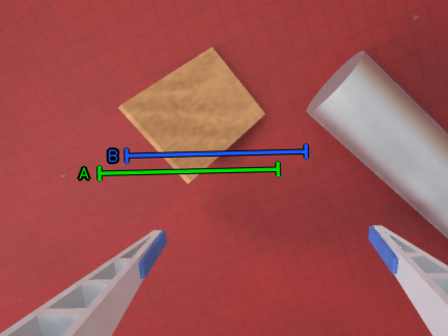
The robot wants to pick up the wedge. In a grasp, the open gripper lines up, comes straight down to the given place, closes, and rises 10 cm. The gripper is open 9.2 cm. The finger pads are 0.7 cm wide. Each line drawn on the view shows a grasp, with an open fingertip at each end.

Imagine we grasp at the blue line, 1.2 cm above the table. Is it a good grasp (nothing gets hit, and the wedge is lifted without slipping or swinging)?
No.
